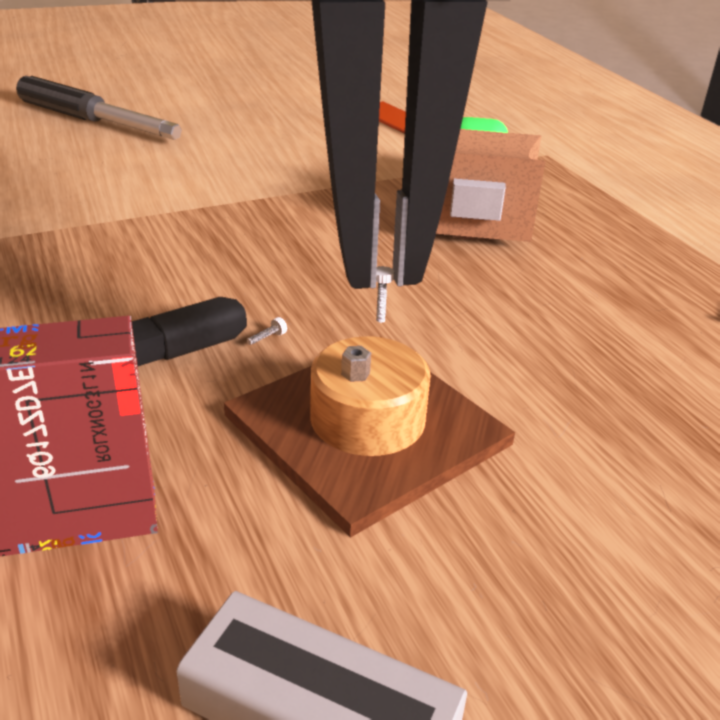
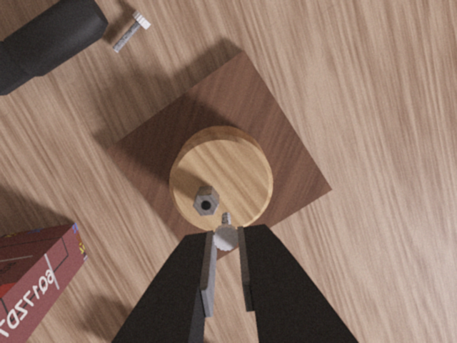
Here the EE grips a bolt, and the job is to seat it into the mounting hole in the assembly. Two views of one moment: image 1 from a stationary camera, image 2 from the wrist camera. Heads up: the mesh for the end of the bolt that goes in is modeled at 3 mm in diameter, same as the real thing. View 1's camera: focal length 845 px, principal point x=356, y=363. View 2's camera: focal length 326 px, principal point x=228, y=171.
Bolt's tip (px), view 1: x=380, y=320
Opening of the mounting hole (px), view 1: x=356, y=352
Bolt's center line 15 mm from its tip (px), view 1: x=382, y=278
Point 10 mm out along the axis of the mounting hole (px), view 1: x=357, y=327
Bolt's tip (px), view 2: x=226, y=216
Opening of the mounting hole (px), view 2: x=205, y=205
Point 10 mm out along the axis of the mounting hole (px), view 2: x=204, y=217
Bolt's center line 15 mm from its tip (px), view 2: x=226, y=234
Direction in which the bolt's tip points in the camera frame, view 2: [-0.01, -0.23, 0.97]
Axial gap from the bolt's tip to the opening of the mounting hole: 11.8 mm
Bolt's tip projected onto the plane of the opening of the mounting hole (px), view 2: x=226, y=202
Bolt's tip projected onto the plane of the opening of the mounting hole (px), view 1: x=378, y=350

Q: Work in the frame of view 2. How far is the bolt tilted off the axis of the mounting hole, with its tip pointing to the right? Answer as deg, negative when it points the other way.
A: 1

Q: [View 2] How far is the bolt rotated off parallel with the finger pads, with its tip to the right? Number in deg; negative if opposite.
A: 0

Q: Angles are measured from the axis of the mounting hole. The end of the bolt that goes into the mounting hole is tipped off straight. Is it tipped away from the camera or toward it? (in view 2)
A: away

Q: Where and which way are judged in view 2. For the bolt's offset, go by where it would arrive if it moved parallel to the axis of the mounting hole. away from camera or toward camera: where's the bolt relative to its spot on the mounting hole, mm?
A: toward camera, 1.7 mm

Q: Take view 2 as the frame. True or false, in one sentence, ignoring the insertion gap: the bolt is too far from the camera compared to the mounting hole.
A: False, it is not too far from the camera.
